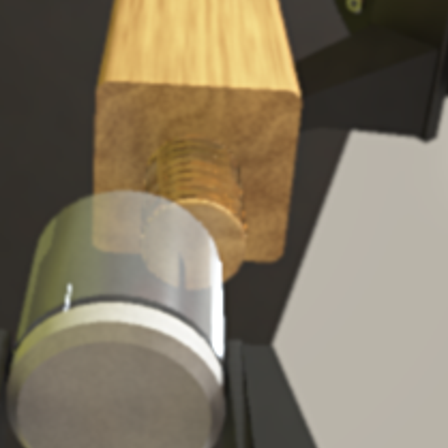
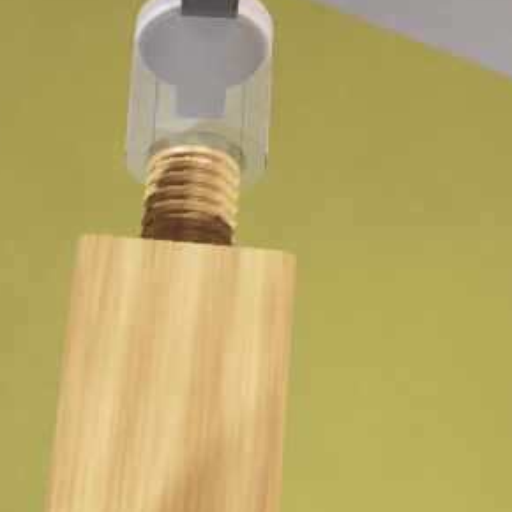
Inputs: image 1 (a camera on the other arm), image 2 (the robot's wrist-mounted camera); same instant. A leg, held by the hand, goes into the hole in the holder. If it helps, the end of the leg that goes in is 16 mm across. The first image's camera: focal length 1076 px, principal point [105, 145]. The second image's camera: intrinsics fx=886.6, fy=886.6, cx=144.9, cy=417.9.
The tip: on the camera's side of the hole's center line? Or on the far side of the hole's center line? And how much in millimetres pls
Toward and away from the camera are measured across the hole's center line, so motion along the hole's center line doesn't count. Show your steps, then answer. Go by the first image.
The first image: tip at [193, 247], hole at [126, 269]
The second image: tip at [193, 168], hole at [195, 162]
Let g be the gap along the axis, d the offset away from the first image's camera, and s the offset to the right in the first image
s ≈ 9.4 mm
In the first image it looks 4.0 mm out along the axis: 0.58 g - 0.81 d + 0.04 s = 4.0
In the second image it looks 1.0 mm out along the axis: 0.85 g - 0.02 d - 0.52 s = 1.0
Solving: g = 6.9 mm, d = 0.5 mm
Answer: far side, 0.5 mm

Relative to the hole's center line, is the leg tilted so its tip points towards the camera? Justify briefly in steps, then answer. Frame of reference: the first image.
Tip at [193, 247]
50 mm back along its center line: [192, 102]
If it were straight, that would be at [192, 96]
The difference has a component of 6.3 px away from the camera
At about 4.76 px/mm, that's 6.3 / 4.76 = 1.3 mm
Its back end leans asin(1.3 / 50) = 1° that way, so its tip points towards the camera
Answer: yes

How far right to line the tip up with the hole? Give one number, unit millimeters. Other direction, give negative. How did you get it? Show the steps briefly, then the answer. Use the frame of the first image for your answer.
Tip at [193, 247], hole at [126, 269]
Gap along the axis ≈ 7.0 mm
Pushed straight in, it lands at [193, 275]
Its miss has a component of 66.8 px right
Scale that way ≈ 7.12 px/mm
Offset = 66.8 / 7.12 = 9.4 mm
Answer: -9.4
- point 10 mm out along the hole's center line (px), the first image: [130, 230]
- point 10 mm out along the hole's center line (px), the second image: [192, 211]
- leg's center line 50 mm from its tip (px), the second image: [167, 453]
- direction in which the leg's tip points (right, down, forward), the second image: [0.10, -0.96, 0.26]
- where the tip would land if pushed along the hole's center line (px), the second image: [196, 132]
